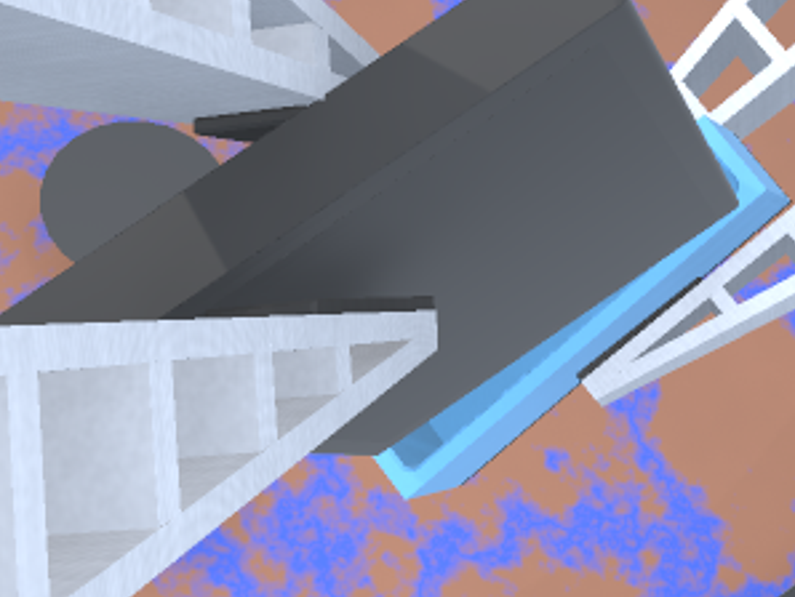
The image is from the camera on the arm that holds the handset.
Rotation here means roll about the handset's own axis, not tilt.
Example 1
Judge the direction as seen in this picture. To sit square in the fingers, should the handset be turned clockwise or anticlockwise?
clockwise

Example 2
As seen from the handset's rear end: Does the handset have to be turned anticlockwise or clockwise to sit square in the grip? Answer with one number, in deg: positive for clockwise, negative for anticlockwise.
30

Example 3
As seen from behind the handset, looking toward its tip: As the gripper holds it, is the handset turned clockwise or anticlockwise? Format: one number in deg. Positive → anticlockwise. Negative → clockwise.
30

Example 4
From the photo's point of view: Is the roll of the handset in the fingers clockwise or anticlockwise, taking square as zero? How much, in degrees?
anticlockwise, 30°
